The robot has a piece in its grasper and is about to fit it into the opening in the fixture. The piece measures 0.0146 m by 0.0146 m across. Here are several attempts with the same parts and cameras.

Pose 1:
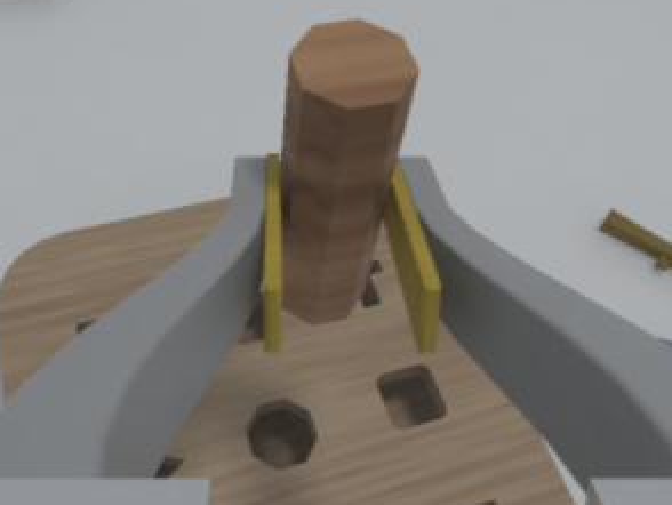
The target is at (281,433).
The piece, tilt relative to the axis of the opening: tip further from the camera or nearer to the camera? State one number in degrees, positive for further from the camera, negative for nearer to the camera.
0
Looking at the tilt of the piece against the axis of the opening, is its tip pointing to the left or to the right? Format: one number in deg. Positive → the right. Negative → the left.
0
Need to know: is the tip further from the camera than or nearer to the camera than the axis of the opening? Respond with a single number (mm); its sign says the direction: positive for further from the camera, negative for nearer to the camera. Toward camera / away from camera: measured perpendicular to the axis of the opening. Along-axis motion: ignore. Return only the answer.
2.3
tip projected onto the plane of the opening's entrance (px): (295,425)

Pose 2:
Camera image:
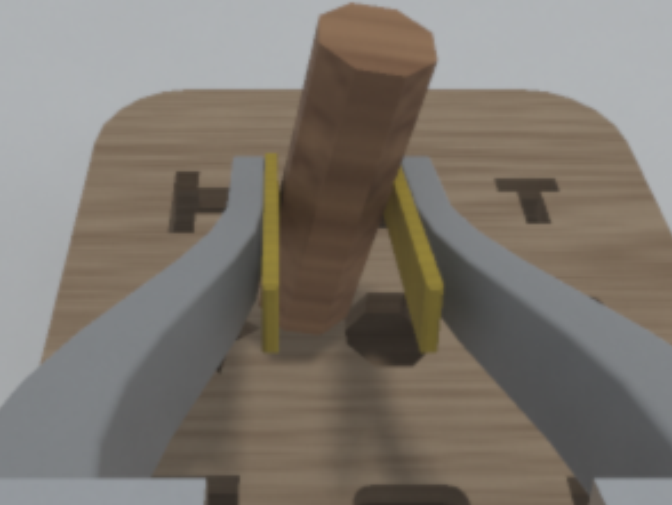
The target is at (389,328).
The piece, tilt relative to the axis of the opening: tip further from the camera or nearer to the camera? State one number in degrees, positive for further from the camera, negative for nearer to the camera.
-1
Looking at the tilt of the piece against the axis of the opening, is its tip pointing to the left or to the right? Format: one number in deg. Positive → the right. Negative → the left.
-9
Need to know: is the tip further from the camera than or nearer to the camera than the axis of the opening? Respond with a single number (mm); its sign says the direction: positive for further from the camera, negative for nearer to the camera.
-2.4
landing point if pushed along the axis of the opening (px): (301,329)

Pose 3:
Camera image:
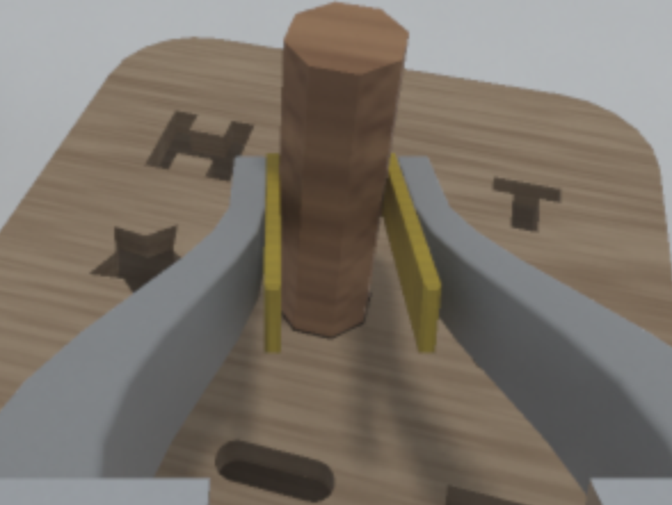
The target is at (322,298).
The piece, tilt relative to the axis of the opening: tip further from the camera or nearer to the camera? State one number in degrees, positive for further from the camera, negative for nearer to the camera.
0
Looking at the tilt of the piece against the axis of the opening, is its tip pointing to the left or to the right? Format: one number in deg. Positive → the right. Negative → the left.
-1
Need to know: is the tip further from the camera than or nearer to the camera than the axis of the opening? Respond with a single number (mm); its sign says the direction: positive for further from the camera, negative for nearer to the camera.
-0.1
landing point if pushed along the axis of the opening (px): (322,298)

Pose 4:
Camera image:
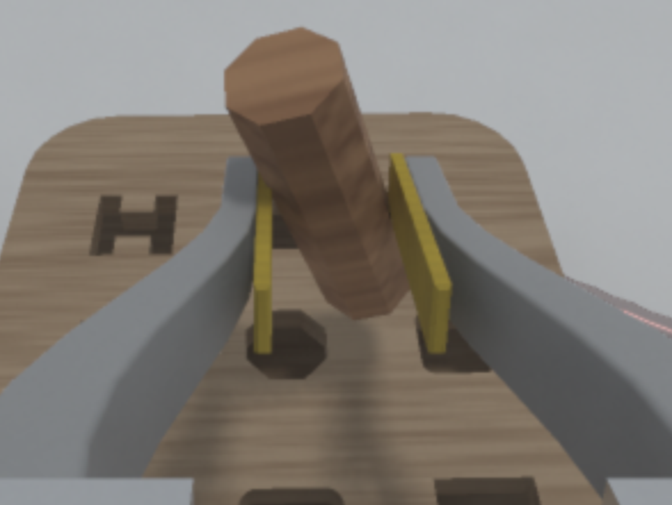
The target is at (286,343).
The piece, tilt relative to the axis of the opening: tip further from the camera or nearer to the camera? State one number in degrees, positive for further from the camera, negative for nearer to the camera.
11
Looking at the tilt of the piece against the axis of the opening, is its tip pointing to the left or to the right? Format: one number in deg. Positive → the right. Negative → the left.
15
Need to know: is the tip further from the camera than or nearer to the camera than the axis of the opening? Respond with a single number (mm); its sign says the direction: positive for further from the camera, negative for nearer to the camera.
-0.6
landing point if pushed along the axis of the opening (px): (357,352)

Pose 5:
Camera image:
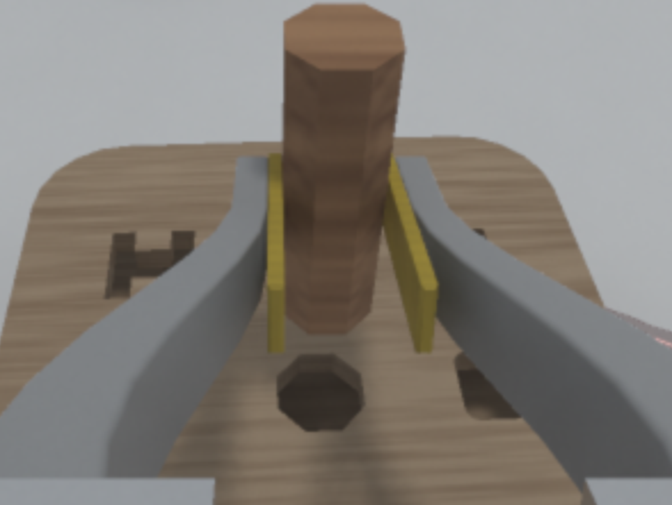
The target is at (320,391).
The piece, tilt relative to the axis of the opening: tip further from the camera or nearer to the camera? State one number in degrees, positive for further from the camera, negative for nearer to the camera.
0
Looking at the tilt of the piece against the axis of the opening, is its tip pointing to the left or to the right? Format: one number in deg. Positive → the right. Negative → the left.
0
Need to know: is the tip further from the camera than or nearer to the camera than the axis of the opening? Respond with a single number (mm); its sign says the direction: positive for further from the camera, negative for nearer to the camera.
5.1
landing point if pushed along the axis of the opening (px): (320,366)

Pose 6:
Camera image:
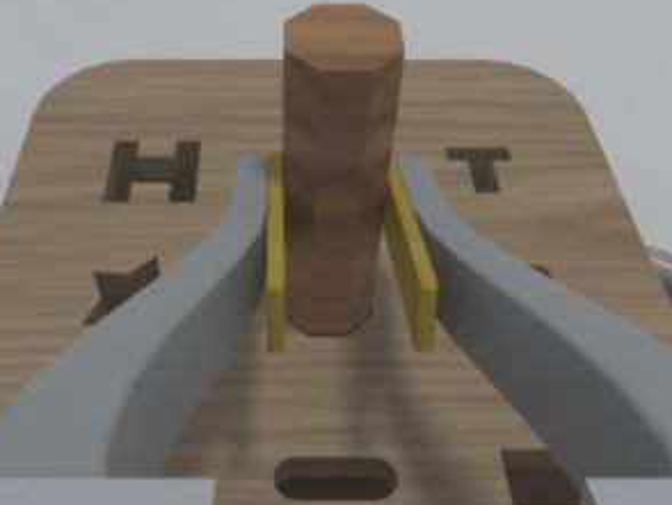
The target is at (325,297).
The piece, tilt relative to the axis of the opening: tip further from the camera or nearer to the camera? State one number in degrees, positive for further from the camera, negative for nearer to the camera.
0
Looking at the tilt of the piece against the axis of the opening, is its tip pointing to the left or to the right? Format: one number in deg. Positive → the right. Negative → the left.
0
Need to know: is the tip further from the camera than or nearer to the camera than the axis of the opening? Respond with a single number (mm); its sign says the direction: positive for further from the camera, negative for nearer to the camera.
0.0
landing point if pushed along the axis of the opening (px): (325,297)
